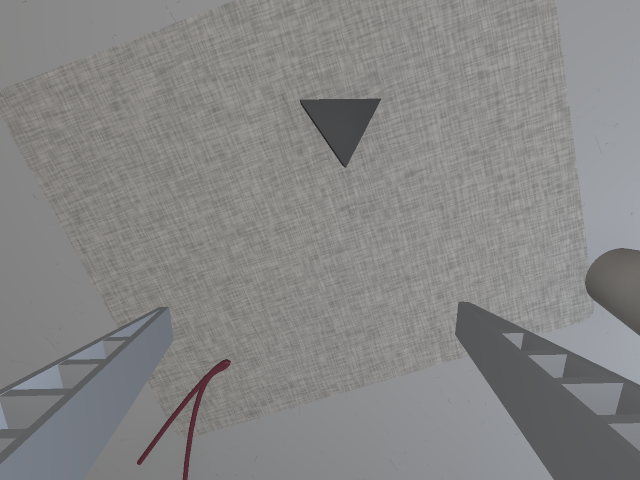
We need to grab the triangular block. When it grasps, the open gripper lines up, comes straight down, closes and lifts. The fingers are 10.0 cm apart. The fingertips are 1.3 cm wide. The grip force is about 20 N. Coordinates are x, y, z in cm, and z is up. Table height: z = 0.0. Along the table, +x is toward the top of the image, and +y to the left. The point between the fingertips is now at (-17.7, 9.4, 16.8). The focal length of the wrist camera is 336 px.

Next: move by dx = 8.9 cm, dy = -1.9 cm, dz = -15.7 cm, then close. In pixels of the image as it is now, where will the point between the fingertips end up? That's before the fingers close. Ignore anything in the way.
(339, 106)

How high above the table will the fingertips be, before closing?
1.1 cm

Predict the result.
It's held firmly, and lifts cleanly.

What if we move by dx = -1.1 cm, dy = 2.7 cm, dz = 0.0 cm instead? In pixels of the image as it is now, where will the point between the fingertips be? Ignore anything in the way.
(240, 348)

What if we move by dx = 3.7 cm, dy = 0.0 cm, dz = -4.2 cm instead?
(314, 199)

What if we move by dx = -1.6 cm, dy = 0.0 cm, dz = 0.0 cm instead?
(315, 361)

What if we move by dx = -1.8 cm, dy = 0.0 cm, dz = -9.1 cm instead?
(314, 275)

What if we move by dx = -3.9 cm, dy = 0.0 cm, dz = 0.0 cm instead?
(315, 413)

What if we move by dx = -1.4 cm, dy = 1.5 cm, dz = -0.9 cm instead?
(276, 343)

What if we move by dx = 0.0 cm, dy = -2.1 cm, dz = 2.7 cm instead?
(391, 368)

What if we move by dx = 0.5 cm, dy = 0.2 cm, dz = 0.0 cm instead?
(308, 307)
